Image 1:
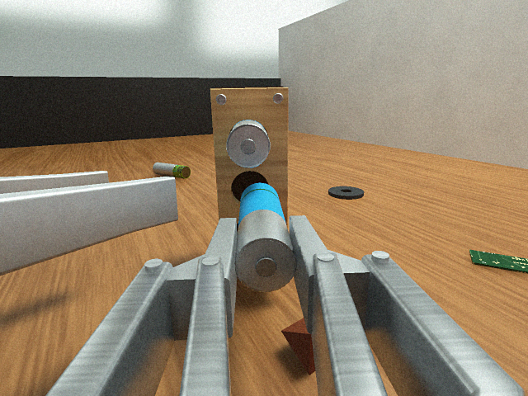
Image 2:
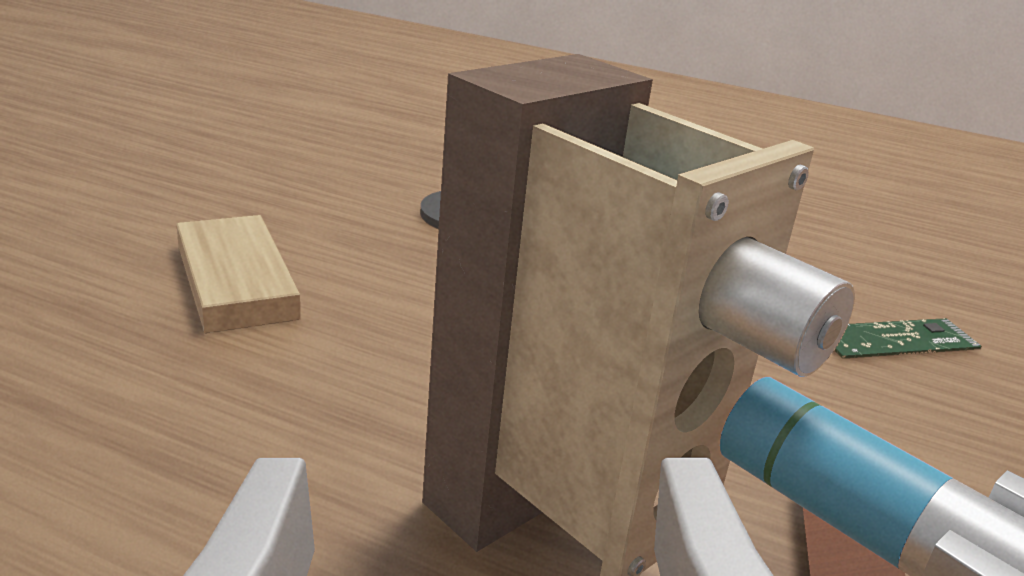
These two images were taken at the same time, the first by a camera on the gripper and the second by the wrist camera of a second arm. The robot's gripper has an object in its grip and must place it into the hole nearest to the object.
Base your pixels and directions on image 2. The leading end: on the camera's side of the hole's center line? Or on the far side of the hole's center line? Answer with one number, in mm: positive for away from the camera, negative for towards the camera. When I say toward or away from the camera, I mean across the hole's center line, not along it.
7
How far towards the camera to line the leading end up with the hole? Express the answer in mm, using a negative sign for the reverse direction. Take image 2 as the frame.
7
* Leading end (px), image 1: (259, 201)
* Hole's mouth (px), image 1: (250, 189)
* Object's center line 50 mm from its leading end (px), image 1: (263, 240)
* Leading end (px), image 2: (746, 416)
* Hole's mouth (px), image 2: (705, 390)
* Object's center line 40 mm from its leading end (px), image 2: (914, 516)
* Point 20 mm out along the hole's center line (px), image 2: (780, 435)
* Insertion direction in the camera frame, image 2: [-0.67, -0.41, 0.62]
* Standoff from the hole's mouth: 9 mm
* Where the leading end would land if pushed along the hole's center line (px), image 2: (714, 397)
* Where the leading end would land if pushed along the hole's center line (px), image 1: (259, 196)
